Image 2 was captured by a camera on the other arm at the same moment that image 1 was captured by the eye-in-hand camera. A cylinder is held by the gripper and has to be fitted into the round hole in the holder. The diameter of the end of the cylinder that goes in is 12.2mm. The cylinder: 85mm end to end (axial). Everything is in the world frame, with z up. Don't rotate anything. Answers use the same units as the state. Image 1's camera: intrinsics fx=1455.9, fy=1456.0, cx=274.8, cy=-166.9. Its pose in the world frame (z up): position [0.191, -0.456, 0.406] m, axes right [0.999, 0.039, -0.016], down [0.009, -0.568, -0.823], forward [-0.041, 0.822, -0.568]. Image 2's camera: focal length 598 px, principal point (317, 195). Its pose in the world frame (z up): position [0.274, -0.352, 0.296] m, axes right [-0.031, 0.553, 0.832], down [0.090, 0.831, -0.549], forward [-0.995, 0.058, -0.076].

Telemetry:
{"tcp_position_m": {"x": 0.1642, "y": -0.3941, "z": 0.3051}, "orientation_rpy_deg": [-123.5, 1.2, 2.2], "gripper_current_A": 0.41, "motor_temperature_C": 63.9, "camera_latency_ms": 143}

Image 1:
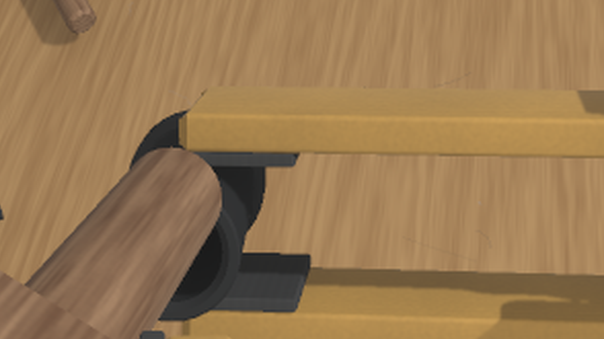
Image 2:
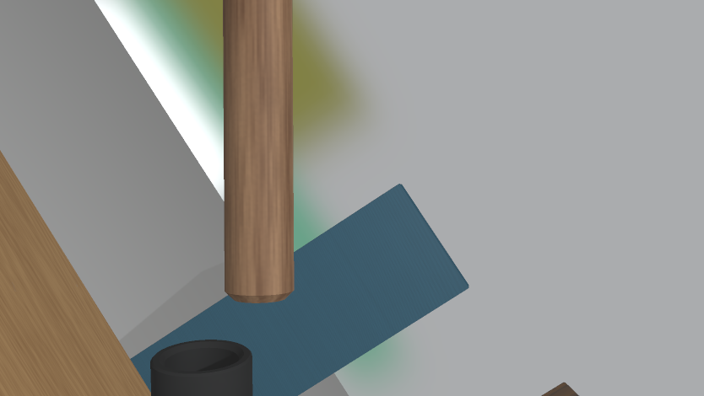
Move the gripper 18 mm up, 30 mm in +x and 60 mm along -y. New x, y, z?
{"x": 0.1942, "y": -0.4541, "z": 0.3231}
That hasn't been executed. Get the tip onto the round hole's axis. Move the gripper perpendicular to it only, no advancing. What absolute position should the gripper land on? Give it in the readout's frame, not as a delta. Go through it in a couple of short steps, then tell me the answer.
Now at {"x": 0.1642, "y": -0.3941, "z": 0.3051}
Move by {"x": -0.0016, "y": -0.0059, "z": -0.0090}
x: 0.1642 - 0.0016 = 0.1626
y: -0.3941 - 0.0059 = -0.4000
z: 0.3051 - 0.0090 = 0.2961
So: {"x": 0.1626, "y": -0.4000, "z": 0.2961}
